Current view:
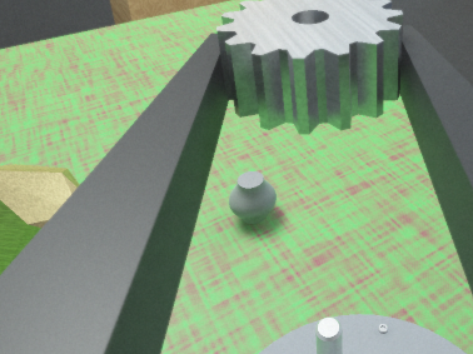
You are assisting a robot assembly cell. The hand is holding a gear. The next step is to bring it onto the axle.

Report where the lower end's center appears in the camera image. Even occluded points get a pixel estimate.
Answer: [314, 83]

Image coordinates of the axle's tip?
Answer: [328, 327]

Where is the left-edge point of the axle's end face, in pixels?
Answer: [318, 327]

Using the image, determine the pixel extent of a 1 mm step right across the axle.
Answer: 3.1

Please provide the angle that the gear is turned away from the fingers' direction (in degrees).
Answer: 88°

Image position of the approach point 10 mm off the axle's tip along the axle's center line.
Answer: [327, 306]

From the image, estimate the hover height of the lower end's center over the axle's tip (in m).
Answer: 0.0902 m

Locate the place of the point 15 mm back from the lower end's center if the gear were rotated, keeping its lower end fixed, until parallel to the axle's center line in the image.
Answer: [312, 29]

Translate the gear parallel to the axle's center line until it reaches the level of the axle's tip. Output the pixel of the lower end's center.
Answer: [325, 324]

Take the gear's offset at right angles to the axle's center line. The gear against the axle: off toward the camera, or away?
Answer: away

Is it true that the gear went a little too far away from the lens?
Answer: Yes

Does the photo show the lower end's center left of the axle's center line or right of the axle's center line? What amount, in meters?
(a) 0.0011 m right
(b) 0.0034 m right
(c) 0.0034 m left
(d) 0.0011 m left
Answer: d

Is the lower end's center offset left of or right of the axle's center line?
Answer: left

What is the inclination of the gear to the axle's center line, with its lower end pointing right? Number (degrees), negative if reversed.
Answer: 1

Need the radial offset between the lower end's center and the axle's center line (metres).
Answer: 0.0015 m
